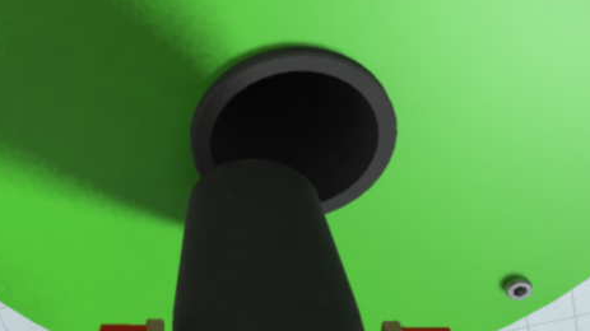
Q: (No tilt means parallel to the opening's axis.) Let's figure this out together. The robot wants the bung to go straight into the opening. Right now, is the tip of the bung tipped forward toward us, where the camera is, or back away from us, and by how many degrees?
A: Forward toward us, 2 degrees.

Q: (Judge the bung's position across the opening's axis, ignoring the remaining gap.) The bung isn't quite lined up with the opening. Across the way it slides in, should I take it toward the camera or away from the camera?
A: toward

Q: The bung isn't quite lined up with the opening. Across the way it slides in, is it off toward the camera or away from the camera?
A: away

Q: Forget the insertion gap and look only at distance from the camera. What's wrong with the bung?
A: Too far from the camera.

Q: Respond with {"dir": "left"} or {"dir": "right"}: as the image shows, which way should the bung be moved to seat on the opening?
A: {"dir": "right"}

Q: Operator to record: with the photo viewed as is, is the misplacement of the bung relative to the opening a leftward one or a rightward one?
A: Leftward

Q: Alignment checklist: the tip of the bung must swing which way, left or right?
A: left

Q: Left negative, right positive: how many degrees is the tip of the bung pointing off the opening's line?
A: 5°

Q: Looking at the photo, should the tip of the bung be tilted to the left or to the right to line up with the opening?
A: To the left.
